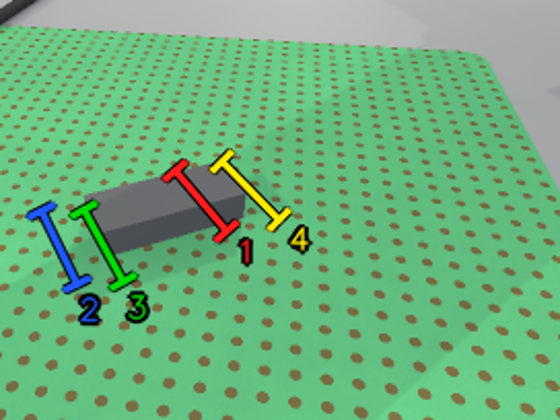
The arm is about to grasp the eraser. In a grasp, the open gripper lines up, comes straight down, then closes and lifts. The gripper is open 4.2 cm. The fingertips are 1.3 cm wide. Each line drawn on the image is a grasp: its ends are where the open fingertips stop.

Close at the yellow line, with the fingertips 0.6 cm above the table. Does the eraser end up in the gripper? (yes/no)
no
